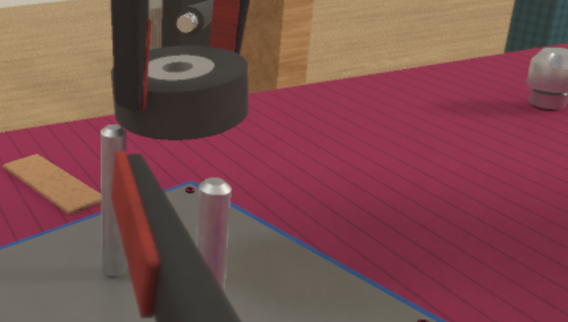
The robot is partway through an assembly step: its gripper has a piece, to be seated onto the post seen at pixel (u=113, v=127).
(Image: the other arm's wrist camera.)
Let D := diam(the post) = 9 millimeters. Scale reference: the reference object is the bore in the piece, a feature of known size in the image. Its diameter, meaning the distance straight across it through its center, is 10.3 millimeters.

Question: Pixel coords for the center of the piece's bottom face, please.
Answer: [180, 112]
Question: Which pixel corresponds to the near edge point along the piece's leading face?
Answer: [183, 141]
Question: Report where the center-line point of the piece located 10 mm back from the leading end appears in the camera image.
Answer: [178, 86]
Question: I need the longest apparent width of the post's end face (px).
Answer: 15
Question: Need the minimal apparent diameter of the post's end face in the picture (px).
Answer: 6
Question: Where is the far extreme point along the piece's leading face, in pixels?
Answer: [177, 88]
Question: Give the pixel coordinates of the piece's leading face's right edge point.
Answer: [247, 108]
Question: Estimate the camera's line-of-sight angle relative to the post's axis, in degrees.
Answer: 66.9
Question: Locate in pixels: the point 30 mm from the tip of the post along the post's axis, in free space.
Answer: [112, 44]
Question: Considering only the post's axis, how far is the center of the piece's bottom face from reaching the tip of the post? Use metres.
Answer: 0.0027 m
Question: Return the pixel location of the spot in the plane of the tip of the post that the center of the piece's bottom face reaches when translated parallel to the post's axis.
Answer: [179, 119]
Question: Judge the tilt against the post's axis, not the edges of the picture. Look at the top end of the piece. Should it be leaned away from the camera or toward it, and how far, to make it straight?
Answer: Away from the camera, 2.0 degrees
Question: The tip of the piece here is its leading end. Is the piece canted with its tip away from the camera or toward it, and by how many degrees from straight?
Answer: Tip away from the camera, 2.0°
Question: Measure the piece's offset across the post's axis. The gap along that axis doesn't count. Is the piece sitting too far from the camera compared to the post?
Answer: Yes
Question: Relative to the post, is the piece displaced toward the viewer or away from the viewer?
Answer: Away from the viewer
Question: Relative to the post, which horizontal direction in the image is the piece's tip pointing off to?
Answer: Right
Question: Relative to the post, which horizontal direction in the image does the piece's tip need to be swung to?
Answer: Left
